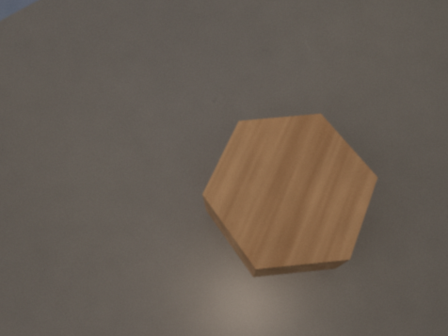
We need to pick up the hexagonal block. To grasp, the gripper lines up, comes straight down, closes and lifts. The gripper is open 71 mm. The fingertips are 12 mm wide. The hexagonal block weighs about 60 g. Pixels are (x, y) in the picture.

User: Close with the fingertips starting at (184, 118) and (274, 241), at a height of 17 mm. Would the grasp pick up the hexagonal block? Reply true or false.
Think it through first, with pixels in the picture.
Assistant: Way in: a finger hits the hexagonal block at (266, 245).
Answer: false
